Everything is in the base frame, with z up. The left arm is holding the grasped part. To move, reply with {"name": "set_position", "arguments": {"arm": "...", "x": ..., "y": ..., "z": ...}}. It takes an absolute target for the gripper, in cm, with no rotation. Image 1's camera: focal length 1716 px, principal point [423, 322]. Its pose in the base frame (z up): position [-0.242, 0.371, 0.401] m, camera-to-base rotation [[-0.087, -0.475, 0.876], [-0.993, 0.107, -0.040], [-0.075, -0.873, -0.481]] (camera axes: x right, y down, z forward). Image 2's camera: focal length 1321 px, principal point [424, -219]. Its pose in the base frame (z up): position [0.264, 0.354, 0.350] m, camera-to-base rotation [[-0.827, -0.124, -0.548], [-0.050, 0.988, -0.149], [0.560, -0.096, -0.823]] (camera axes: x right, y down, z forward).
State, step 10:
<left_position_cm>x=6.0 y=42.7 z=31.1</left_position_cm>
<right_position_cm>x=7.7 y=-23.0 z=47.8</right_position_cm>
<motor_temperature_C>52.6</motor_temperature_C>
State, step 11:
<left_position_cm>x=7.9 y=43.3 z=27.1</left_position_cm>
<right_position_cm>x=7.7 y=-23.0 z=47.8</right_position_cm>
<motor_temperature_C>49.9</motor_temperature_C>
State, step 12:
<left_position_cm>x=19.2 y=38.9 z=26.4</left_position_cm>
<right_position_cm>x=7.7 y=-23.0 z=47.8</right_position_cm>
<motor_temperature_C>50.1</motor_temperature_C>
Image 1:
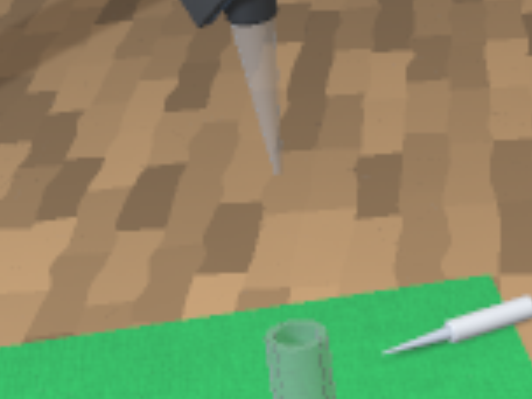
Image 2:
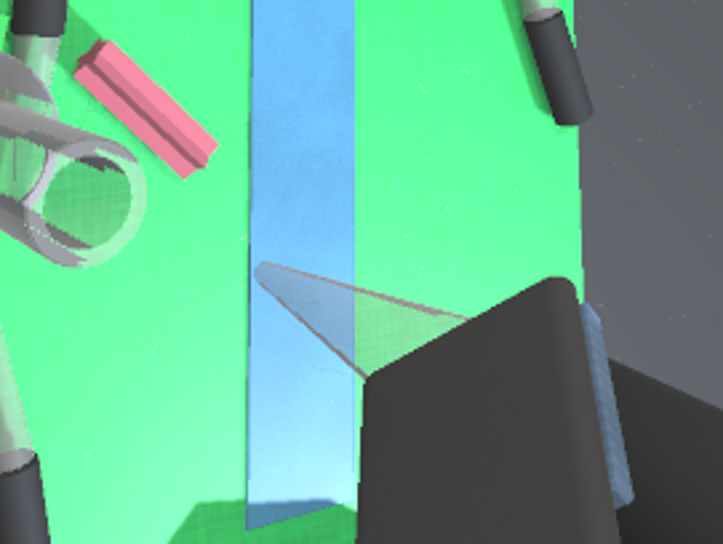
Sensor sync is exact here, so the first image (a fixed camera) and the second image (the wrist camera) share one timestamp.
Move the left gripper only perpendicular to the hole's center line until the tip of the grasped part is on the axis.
{"name": "set_position", "arguments": {"arm": "left", "x": 19.3, "y": 39.0, "z": 26.4}}

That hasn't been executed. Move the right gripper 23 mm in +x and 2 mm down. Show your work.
Now at x=7.7 y=-23.0 z=47.8
Move by x=2.3 y=0.0 z=-0.2
x: 7.7 + 2.3 = 10.0
y: -23.0 + 0.0 = -23.0
z: 47.8 - 0.2 = 47.6
Answer: {"name": "set_position", "arguments": {"arm": "right", "x": 10.0, "y": -23.0, "z": 47.6}}
